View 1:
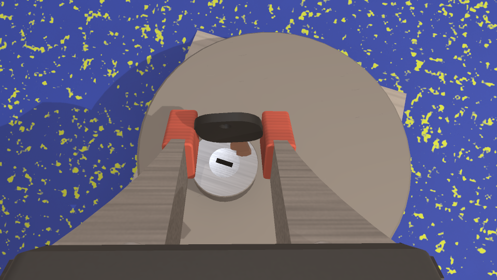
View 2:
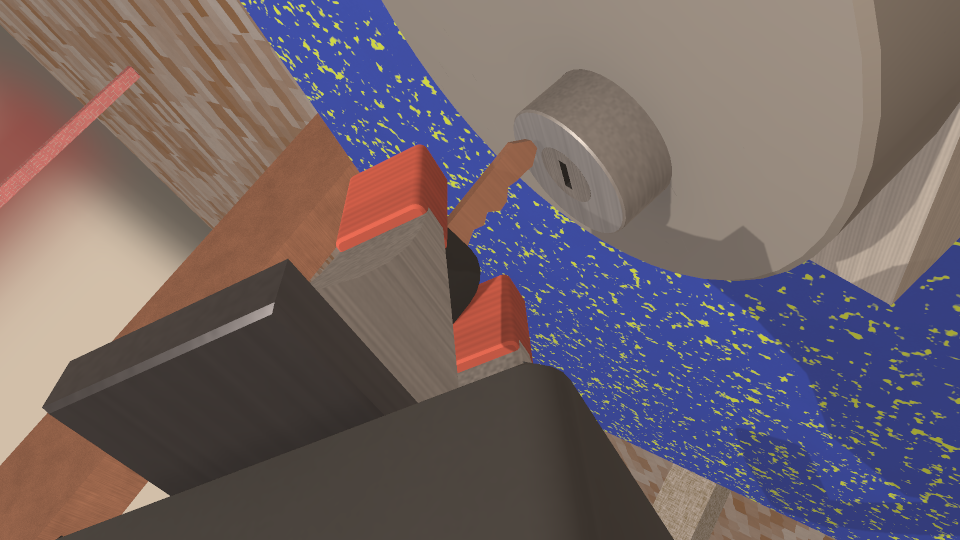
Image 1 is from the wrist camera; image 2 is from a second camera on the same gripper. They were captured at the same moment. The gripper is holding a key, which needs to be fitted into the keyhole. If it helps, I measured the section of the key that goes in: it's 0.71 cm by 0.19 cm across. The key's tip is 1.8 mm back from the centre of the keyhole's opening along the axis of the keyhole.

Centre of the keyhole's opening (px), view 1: [224, 162]
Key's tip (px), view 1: [243, 154]
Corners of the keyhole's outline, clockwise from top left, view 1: [217, 157], [233, 163], [231, 167], [215, 162]
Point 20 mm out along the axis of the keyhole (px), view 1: [224, 148]
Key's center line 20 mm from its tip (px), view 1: [236, 140]
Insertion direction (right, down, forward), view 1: [-0.06, 0.32, 0.94]
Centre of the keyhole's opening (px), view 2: [565, 175]
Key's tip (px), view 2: [531, 143]
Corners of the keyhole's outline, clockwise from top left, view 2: [558, 159], [566, 164], [572, 190], [565, 185]
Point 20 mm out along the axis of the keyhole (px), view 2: [489, 242]
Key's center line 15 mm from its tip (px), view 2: [481, 204]
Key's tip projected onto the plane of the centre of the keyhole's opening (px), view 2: [538, 137]
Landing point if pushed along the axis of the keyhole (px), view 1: [243, 155]
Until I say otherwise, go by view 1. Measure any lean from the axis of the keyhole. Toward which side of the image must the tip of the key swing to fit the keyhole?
Left
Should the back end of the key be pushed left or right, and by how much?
Right, 11°
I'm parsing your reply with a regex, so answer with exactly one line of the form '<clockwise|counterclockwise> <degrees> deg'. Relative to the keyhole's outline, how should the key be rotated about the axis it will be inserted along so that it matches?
clockwise 18 deg
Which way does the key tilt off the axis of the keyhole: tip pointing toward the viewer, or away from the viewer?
Away
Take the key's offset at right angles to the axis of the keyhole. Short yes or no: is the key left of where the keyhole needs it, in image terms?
No
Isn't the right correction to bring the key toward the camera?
Yes
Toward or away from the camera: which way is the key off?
Away from the camera
